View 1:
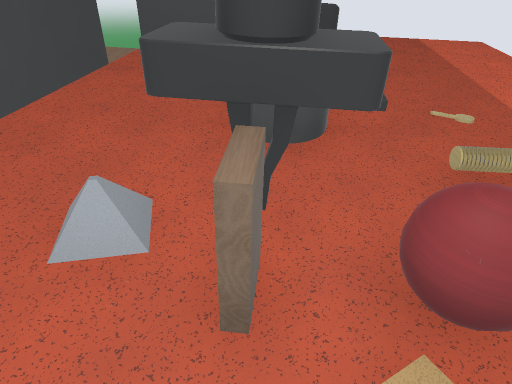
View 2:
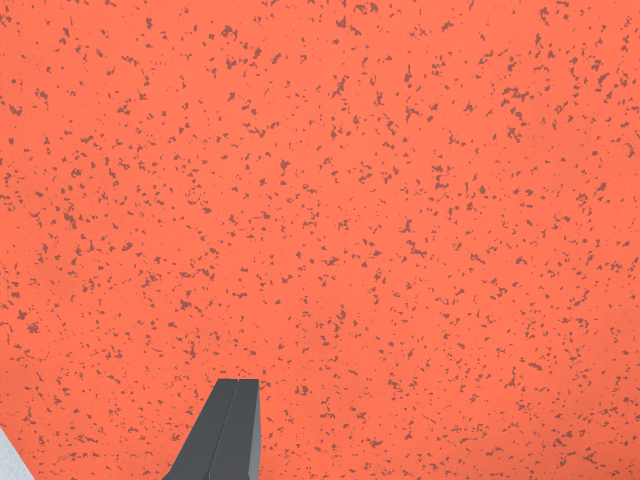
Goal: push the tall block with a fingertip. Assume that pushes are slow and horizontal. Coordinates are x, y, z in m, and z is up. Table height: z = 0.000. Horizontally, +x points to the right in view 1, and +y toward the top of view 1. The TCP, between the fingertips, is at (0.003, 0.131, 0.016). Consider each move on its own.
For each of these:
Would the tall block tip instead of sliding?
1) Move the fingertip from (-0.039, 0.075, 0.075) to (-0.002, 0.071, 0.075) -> Yes.
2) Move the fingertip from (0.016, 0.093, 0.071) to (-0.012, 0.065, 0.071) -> Yes.
